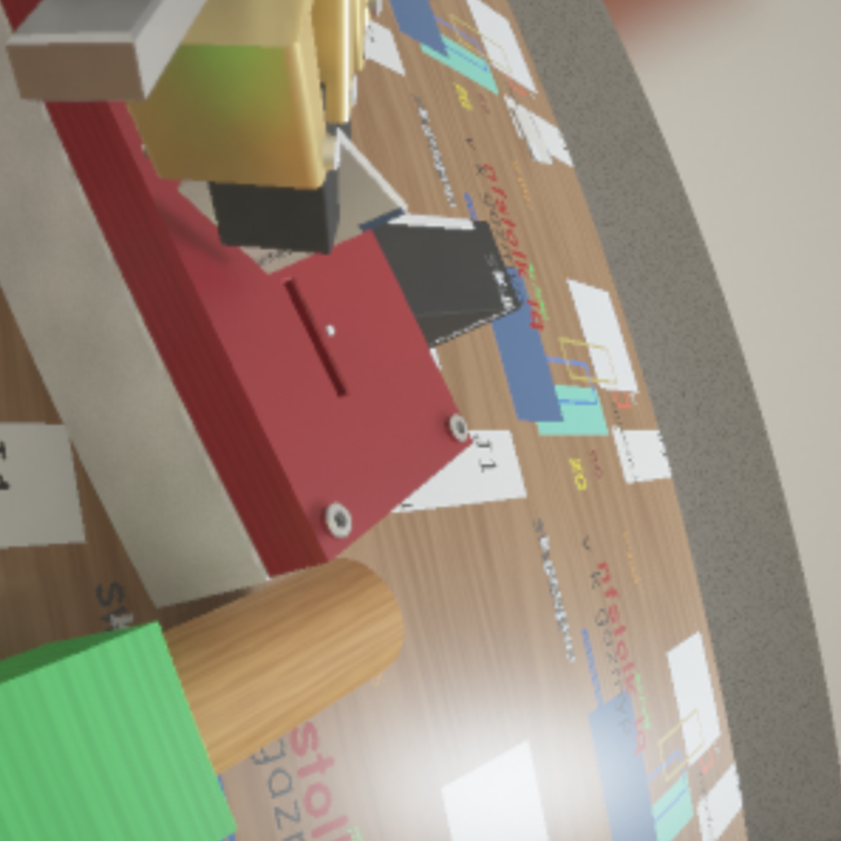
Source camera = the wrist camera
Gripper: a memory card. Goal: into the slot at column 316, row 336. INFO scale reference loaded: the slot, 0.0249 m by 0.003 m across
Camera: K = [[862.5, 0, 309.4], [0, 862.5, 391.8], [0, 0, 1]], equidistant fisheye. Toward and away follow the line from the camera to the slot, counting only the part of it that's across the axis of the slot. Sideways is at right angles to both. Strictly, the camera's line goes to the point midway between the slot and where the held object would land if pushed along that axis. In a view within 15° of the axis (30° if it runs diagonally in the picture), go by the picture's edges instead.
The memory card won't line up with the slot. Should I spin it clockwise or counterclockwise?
Spin it 37° clockwise.

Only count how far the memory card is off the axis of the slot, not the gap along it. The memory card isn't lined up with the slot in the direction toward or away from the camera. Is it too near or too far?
Too near

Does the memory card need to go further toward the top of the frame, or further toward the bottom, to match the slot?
Further toward the bottom

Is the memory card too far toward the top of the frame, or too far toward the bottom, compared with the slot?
Too far toward the top

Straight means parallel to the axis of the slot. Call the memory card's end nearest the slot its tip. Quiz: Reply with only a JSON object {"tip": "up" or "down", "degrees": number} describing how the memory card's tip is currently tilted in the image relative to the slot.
{"tip": "up", "degrees": 6}

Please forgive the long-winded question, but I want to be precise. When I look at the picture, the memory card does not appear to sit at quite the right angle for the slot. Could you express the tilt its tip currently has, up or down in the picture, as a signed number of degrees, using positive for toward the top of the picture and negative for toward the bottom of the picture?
+6°

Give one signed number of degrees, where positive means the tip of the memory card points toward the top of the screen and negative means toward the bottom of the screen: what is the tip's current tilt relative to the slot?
6
